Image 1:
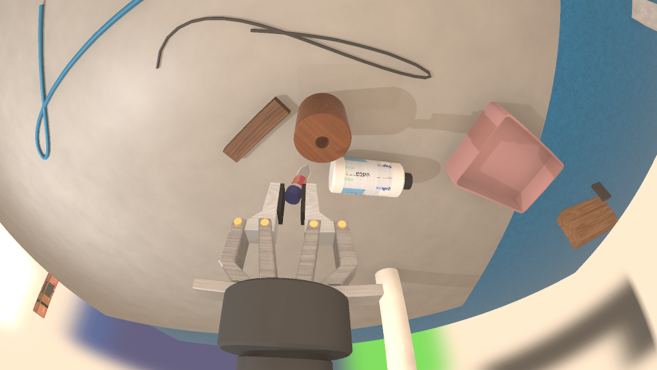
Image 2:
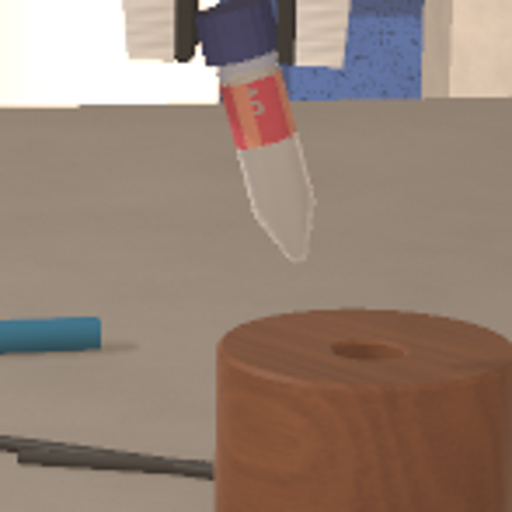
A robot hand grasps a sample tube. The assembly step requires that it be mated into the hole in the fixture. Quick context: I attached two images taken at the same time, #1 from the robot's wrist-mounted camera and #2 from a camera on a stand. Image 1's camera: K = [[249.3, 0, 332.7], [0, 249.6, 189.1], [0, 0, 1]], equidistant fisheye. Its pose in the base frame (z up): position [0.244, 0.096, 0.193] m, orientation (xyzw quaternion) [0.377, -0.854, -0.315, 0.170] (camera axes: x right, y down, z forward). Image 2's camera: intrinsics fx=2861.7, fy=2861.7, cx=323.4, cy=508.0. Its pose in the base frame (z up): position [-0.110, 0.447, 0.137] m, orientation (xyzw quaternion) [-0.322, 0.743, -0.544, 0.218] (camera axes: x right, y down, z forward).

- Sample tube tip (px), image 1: (308, 164)
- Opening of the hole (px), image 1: (322, 142)
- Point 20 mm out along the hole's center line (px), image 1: (323, 157)
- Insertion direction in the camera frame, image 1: [-0.05, -0.67, 0.74]
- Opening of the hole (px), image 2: (369, 349)
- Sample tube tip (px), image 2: (298, 261)
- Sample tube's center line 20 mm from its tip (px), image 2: (262, 123)
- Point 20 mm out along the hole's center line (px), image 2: (373, 213)
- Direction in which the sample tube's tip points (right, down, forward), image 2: [0.25, 0.92, 0.32]
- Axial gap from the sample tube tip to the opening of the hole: 15.1 mm
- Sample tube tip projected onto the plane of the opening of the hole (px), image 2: (296, 366)
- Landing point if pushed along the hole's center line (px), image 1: (308, 153)

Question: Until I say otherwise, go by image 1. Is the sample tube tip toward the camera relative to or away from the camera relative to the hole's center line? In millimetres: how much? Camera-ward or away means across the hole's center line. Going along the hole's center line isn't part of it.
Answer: 9.8 mm away

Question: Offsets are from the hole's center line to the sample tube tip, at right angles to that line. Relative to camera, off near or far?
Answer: Far

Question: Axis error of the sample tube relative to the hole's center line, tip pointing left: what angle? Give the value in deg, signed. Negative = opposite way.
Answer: -16

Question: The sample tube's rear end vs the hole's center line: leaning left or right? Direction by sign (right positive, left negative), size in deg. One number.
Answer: -16

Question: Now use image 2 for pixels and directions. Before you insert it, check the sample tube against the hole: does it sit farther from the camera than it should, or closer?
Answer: Closer

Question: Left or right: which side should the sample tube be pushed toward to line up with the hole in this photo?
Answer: right

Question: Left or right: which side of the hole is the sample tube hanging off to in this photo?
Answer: left
